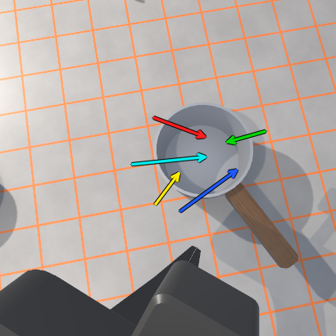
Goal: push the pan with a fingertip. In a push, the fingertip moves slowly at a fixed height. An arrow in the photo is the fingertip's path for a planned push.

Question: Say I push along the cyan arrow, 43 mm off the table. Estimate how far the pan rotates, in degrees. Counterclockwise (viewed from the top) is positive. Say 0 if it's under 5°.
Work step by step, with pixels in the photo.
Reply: The push goes from (132, 164) to (205, 156).
In the photo, it goes mostly right.
The center of mass is at (206, 161). Projected to the push's height, it's at (207, 155).
The push's line passes through the center of mass.
Pushing right, through the center of mass, slides it with almost no turn.
Answer: 0
